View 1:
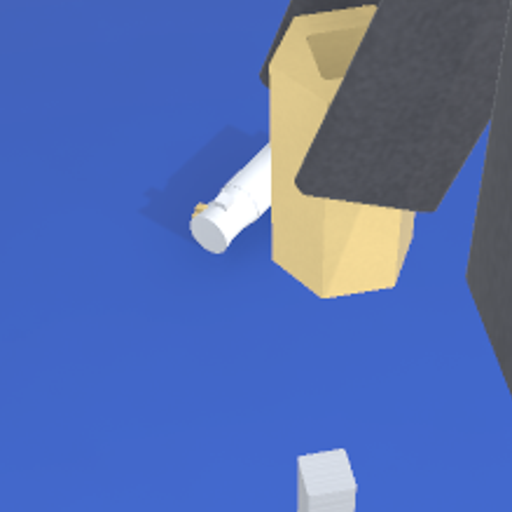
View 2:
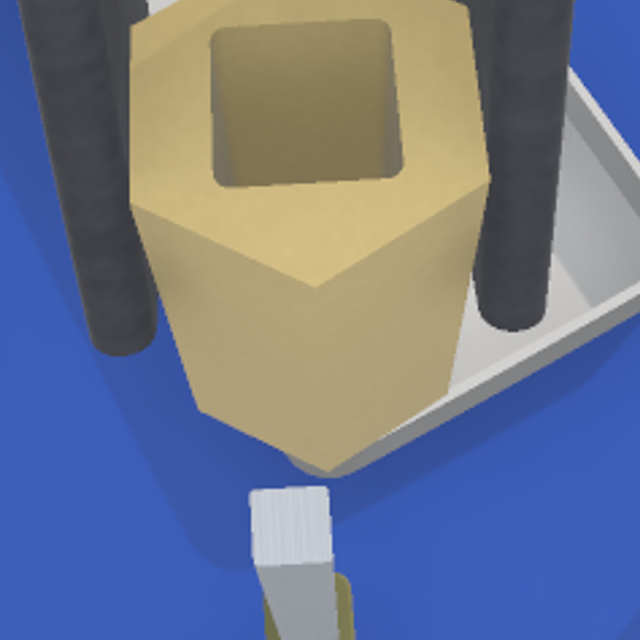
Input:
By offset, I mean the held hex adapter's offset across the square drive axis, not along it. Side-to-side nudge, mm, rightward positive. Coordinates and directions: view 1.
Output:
-1.1 mm
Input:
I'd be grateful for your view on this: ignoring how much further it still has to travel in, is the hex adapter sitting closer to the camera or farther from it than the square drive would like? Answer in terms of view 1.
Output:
closer
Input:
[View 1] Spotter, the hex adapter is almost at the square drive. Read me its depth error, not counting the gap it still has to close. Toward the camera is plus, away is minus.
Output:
+4.7 mm
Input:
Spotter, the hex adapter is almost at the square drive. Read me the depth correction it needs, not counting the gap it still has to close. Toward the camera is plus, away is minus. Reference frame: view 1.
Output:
-4.7 mm
